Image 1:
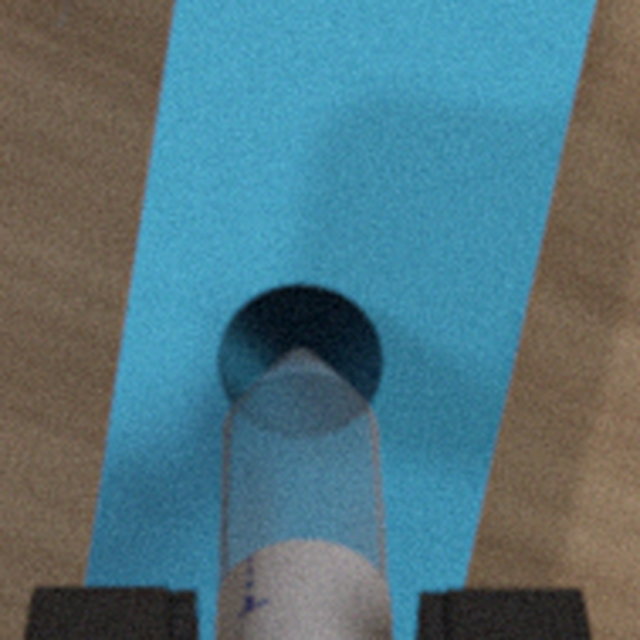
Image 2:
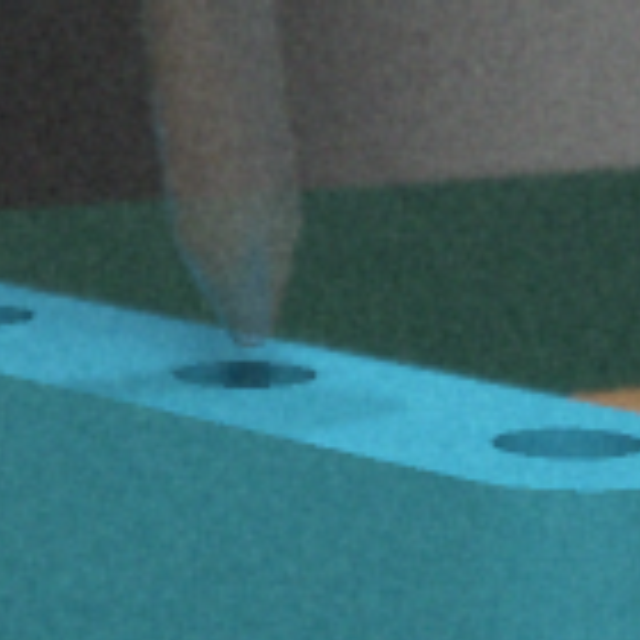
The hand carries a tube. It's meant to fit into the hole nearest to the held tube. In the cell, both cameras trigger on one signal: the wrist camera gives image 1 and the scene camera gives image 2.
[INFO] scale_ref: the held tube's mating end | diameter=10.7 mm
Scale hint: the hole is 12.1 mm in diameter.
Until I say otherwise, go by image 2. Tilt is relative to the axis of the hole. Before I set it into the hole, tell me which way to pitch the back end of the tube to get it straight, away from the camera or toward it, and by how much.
Toward the camera by 6°
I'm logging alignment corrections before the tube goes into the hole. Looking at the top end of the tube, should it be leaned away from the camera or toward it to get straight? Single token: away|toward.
toward
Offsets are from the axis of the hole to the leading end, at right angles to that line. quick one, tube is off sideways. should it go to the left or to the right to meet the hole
to the left
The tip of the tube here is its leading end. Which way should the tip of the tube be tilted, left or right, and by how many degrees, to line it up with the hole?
Left, 9 degrees
